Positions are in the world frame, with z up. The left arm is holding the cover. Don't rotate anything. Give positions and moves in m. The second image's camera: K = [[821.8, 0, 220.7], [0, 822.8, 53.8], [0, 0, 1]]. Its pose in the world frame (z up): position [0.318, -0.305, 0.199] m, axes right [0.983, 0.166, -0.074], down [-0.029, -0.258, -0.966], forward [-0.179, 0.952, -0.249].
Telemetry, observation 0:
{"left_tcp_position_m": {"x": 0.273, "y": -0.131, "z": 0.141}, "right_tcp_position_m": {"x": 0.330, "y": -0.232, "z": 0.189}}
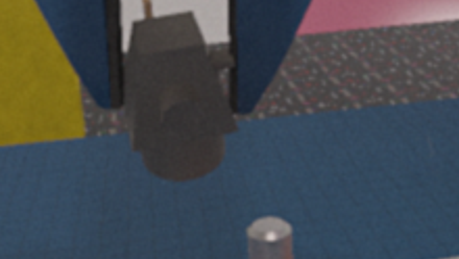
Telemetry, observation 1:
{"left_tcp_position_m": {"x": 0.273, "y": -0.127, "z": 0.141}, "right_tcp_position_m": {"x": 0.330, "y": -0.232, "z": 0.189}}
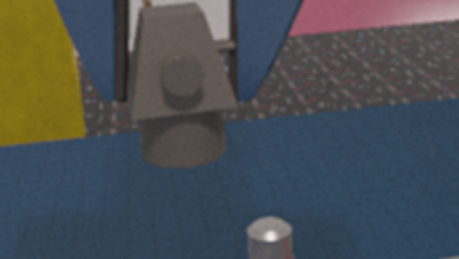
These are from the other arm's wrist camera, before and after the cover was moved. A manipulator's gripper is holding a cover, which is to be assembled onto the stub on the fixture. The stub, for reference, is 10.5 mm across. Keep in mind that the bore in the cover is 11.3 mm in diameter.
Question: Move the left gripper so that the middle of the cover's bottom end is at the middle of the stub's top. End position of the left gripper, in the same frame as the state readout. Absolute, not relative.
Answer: {"x": 0.292, "y": -0.127, "z": 0.122}
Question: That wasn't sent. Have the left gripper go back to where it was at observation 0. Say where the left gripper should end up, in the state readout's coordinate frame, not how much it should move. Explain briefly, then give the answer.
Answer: Now at {"x": 0.273, "y": -0.127, "z": 0.141}
Move by {"x": 0.000, "y": -0.004, "z": 0.000}
x: 0.273 + 0.000 = 0.273
y: -0.127 - 0.004 = -0.131
z: 0.141 + 0.000 = 0.141
=> {"x": 0.273, "y": -0.131, "z": 0.141}
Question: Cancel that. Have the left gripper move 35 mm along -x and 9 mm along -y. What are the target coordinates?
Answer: {"x": 0.238, "y": -0.136, "z": 0.141}
